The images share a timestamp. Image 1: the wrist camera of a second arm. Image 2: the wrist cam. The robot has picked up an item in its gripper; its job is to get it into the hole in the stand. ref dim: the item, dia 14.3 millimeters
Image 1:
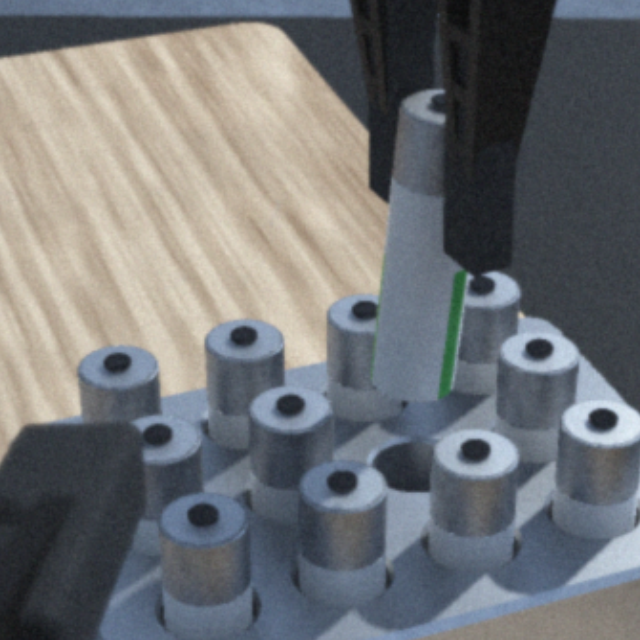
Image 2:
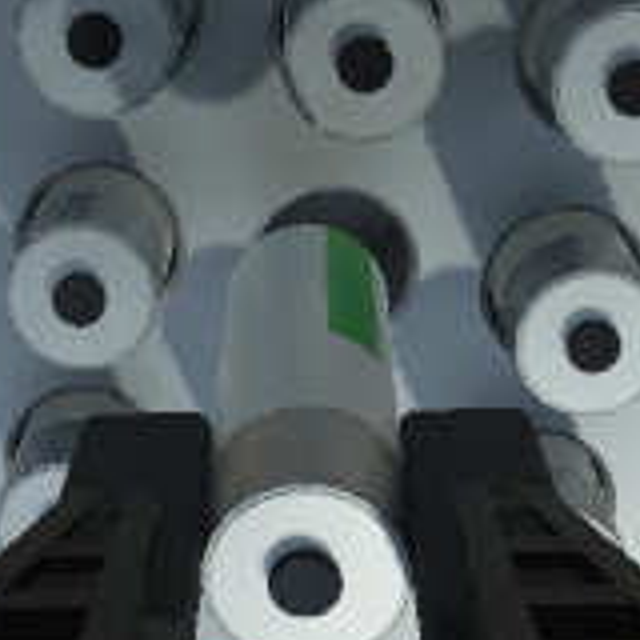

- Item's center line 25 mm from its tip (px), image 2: (306,417)
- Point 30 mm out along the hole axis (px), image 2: (338,362)
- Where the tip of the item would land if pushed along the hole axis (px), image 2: (306,241)
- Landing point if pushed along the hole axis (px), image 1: (409,475)
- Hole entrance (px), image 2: (332,267)
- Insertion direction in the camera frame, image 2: [0.05, -0.37, 0.93]
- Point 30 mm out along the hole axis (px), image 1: (419,319)
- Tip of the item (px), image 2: (306,298)
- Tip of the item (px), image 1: (411,381)
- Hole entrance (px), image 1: (415,463)
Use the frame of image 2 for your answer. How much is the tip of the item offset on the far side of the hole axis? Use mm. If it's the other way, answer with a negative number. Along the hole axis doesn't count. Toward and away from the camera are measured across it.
-2.8
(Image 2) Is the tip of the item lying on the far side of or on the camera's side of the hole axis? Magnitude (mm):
2.8 mm to the camera's side
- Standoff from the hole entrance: 19.9 mm
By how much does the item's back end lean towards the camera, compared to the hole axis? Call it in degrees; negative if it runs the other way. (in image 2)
-5
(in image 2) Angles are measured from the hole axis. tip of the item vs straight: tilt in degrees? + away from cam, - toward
-5°
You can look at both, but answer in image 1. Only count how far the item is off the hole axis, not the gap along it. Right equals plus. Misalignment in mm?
-1.0 mm
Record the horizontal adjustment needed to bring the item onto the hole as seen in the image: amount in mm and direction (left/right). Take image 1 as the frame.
1.0 mm right
